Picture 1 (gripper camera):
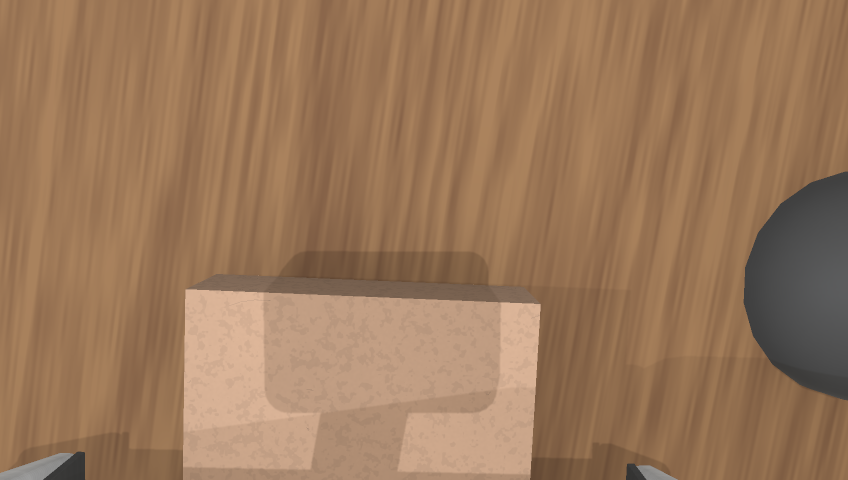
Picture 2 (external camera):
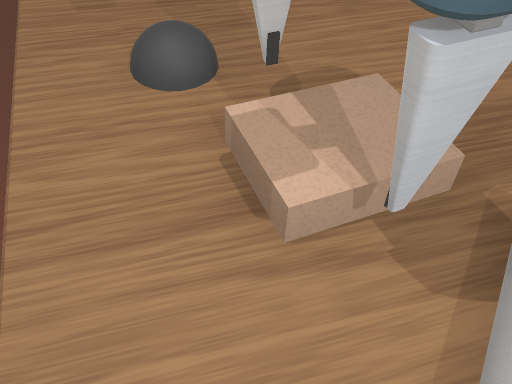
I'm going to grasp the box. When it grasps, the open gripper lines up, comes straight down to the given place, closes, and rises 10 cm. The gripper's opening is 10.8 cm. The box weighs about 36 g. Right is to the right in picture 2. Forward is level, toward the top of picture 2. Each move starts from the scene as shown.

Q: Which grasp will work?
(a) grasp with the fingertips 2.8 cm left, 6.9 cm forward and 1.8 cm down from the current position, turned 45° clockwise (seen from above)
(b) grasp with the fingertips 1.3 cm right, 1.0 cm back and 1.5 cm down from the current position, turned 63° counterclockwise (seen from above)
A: (b)

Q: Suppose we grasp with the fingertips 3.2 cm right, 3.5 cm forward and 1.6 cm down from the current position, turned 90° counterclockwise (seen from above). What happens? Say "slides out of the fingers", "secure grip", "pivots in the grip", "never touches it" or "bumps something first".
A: bumps something first

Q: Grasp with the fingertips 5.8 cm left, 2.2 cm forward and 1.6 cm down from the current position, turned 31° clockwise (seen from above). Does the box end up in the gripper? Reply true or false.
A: false

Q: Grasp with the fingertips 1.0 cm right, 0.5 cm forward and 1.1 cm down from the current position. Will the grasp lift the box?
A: Yes.

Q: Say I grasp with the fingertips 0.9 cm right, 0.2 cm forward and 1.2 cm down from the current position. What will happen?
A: It's held firmly, and lifts cleanly.

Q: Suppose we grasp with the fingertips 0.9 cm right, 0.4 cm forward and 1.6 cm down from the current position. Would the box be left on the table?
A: No.
